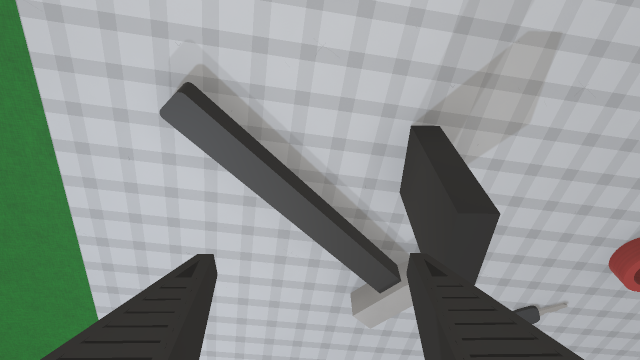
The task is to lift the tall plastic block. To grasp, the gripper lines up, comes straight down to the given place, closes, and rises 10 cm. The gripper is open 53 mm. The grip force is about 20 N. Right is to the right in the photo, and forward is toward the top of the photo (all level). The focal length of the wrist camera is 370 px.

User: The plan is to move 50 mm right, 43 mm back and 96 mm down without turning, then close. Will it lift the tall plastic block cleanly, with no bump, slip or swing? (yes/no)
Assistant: no
